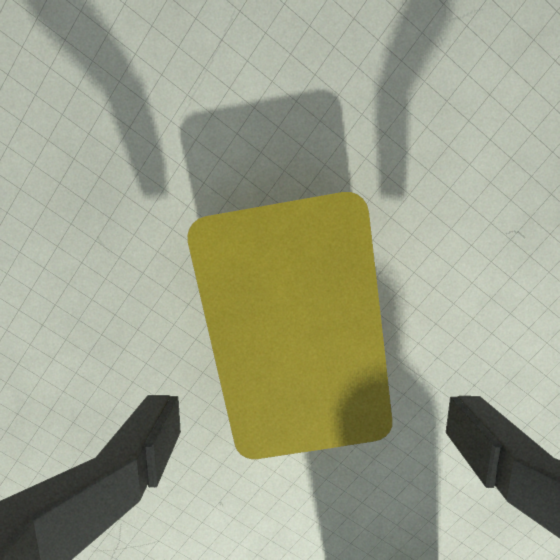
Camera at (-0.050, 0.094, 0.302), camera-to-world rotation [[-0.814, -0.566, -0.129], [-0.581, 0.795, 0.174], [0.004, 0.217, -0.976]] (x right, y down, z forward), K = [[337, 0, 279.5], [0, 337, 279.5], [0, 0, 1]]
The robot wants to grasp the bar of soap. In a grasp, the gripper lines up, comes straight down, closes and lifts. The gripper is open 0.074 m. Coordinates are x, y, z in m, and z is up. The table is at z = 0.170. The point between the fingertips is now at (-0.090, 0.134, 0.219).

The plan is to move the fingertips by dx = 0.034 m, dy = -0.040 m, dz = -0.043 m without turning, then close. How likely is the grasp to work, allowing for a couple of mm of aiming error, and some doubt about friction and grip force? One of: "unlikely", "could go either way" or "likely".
likely

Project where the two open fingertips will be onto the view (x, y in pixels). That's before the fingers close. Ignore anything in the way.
(191, 216) and (392, 217)

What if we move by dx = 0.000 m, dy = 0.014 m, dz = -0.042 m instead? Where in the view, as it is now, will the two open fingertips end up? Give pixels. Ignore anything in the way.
(191, 376) and (372, 376)

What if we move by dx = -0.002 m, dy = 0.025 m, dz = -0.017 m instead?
(158, 440) and (376, 440)
